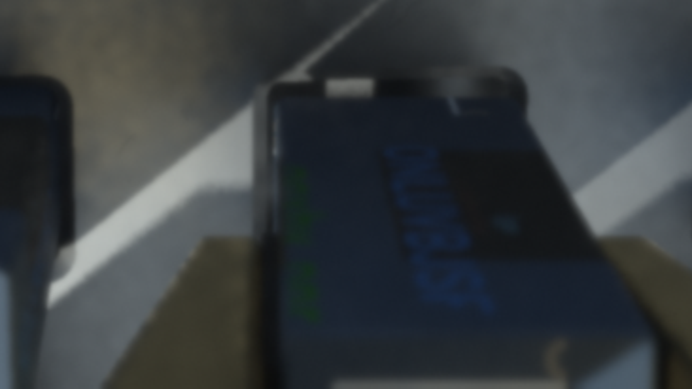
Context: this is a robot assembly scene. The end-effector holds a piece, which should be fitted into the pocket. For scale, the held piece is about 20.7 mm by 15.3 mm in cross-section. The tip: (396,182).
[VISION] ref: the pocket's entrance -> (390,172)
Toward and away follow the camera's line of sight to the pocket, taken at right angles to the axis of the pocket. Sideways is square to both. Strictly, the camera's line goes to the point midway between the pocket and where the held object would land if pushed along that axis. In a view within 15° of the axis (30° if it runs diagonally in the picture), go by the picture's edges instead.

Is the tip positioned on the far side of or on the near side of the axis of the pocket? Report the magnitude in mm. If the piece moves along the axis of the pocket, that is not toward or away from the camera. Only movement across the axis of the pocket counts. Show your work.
Tip at (396,182), pocket at (390,172)
Gap along the axis ≈ 3.1 mm
Pushed straight in, it lands at (390,170)
Its miss has a component of 1.1 px to the near side
Scale that way ≈ 10.88 px/mm
Offset = 1.1 / 10.88 = 0.1 mm
Answer: 0.1 mm to the near side

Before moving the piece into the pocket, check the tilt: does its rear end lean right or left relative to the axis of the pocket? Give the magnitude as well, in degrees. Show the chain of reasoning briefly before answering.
Tip at (396,182)
30 mm back along its center line: (436,338)
If it were straight, that would be at (469,337)
The difference has a component of 29.9 px left
At about 15.17 px/mm, that's 29.9 / 15.17 = 2.0 mm
Its rear end leans asin(2.0 / 30) = 4° that way, so its tip points right
Answer: 4 degrees left

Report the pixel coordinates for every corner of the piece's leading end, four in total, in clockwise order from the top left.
(275,96), (519,96), (515,267), (274,267)

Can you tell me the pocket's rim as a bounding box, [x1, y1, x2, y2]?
[267, 80, 513, 262]

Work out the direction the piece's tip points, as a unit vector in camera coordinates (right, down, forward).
[0.00, -0.14, 0.99]
